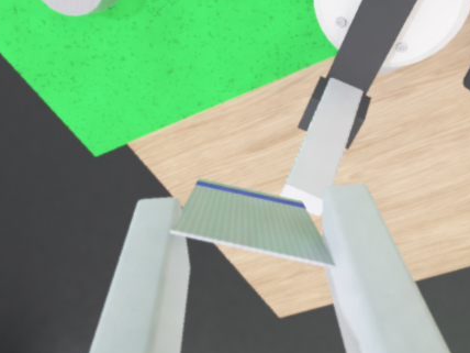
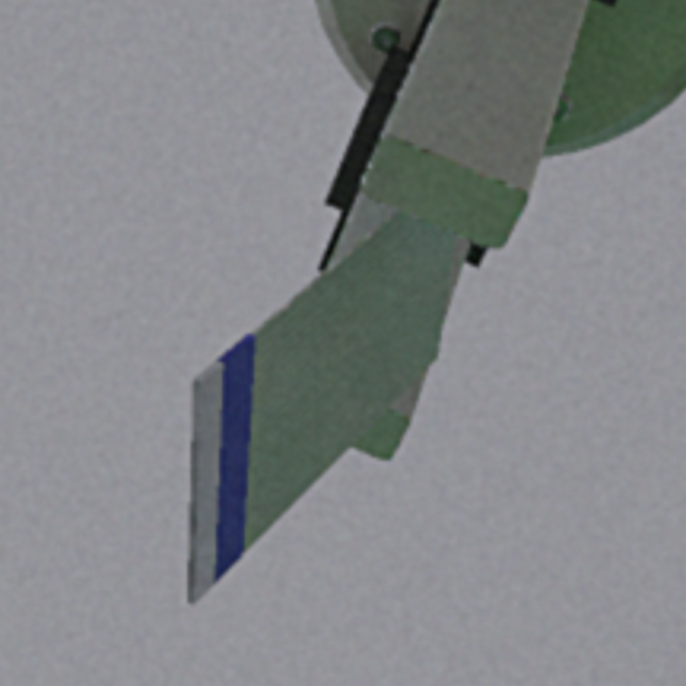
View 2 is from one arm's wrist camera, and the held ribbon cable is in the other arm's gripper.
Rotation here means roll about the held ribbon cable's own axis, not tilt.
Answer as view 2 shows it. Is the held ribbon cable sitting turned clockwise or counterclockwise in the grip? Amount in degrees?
counterclockwise, 16.6°

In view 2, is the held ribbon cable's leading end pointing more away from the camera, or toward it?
toward
